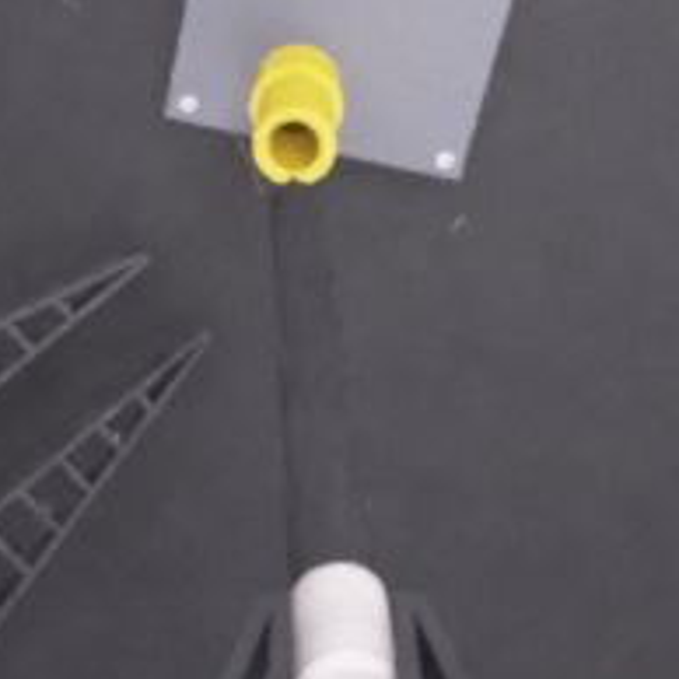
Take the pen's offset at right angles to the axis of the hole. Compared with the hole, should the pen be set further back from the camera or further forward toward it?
Further forward

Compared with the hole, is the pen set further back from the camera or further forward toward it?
Further back

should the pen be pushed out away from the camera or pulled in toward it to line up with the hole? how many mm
pulled in toward the camera, 6.8 mm

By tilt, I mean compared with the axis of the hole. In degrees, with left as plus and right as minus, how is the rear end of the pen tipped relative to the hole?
-3°
